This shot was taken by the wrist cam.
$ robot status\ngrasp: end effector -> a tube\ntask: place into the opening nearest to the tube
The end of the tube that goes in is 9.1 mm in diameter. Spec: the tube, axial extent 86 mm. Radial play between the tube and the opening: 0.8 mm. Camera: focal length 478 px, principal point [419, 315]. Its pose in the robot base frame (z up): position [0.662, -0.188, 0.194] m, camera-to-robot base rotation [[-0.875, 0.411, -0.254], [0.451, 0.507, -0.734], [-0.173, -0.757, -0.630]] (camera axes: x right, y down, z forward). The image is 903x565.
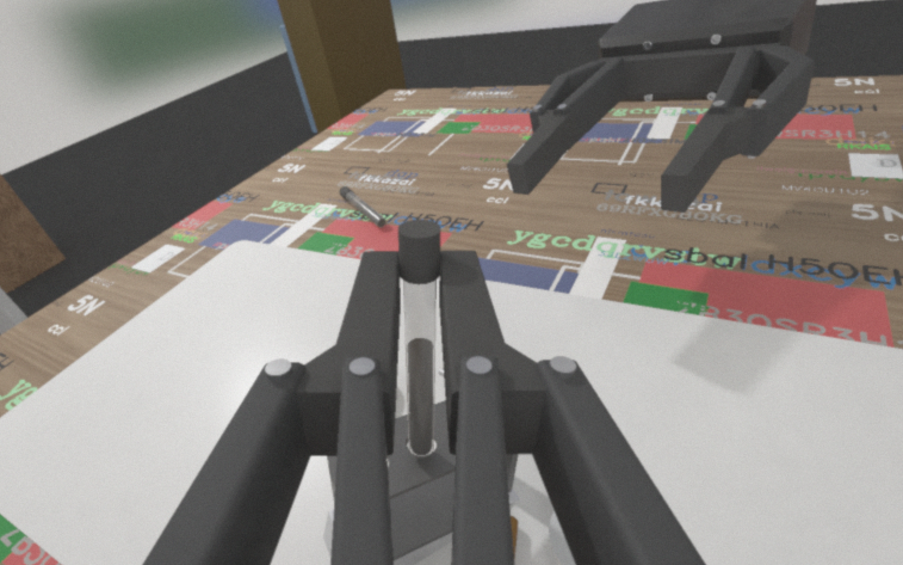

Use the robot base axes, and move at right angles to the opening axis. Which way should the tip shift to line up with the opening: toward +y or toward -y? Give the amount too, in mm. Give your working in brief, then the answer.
Move to the right ≈ 0.1 mm, along [-0.87, 0.46, -0.18]
Move away from the viewer ≈ 4.9 mm, along [-0.45, -0.89, -0.09]
y: 0.1 × 0.46 + 4.9 × -0.89 = -4.3 mm
Final answer: 4.3 mm -y
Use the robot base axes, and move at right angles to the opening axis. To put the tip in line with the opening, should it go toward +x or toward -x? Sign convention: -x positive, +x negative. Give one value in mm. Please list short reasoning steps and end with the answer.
Move to the right ≈ 0.1 mm, along [-0.87, 0.46, -0.18]
Move away from the viewer ≈ 4.9 mm, along [-0.45, -0.89, -0.09]
x: 0.1 × -0.87 + 4.9 × -0.45 = -2.3 mm
Final answer: +2.3
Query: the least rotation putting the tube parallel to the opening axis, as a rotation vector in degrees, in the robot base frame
[0, -1, 0]
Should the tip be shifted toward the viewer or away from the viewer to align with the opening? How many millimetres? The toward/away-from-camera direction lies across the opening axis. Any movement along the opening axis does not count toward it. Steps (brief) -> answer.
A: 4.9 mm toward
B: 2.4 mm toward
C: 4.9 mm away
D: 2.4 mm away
Tip at [421, 448], opening at [421, 442]
Gap along the axis ≈ 2.5 mm
Pushed straight in, it lands at [421, 453]
Its miss has a component of 10.6 px toward the viewer
Scale that way ≈ 2.18 px/mm
Offset = 10.6 / 2.18 = 4.9 mm
Final answer: C
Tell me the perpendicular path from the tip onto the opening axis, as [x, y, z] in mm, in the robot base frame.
[-2.3, -4.2, -0.5]
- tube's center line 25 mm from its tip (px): [420, 398]
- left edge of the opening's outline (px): [407, 442]
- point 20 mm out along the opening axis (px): [422, 403]
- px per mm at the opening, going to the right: 2.7
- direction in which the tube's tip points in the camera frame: [0.01, 0.82, 0.58]
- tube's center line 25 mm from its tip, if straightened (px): [421, 398]
